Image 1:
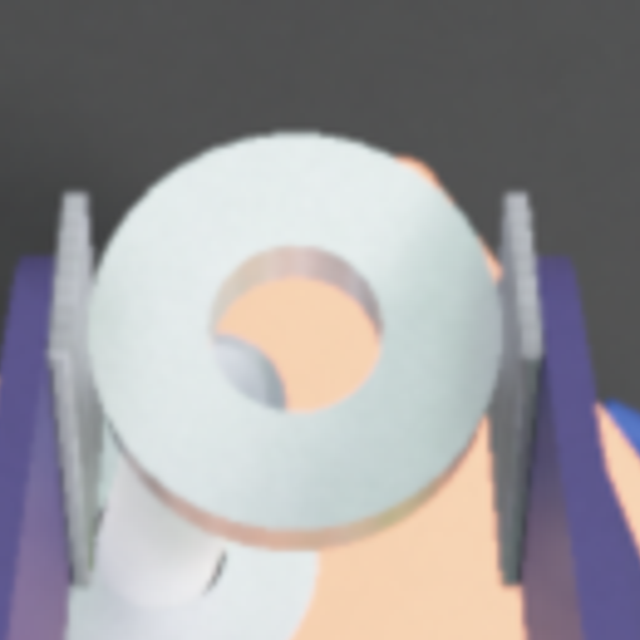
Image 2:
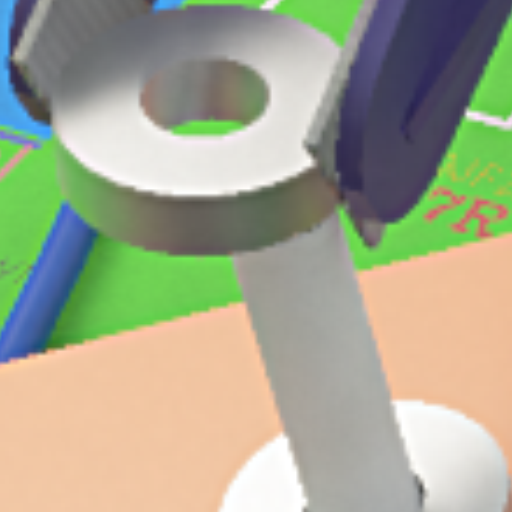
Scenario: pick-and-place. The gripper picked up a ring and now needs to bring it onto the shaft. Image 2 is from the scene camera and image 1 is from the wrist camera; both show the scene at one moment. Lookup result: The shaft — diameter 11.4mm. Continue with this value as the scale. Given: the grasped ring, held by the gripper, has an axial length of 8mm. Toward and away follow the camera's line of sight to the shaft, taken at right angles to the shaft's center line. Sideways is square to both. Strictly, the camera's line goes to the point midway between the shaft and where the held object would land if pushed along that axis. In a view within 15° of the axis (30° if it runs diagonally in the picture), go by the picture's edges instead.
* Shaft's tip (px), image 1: (218, 390)
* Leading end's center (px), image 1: (295, 358)
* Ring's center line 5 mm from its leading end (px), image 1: (295, 338)
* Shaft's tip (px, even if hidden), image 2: (271, 192)
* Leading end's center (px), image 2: (209, 160)
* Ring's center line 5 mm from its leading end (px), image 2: (206, 119)
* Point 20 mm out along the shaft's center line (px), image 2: (224, 30)
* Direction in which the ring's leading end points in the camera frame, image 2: [0.07, 0.86, 0.51]
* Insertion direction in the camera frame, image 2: [0.25, 0.84, 0.49]
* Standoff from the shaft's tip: 0.004 m
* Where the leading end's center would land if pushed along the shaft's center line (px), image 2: (219, 193)
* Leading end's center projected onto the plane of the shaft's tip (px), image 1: (286, 378)
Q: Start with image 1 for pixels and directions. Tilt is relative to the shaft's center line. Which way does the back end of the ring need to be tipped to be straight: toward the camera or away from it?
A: The back end needs to be tipped away from the camera.
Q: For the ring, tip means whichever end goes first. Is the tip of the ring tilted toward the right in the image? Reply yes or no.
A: yes
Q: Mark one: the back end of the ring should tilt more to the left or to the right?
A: right
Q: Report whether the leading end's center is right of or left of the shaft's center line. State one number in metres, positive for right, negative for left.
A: 0.004
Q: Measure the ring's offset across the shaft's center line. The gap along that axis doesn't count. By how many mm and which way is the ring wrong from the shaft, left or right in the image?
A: 4 mm right
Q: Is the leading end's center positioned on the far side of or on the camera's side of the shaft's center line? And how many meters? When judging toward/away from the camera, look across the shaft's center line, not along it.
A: 0.003 m to the far side
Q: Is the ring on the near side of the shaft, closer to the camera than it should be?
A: No
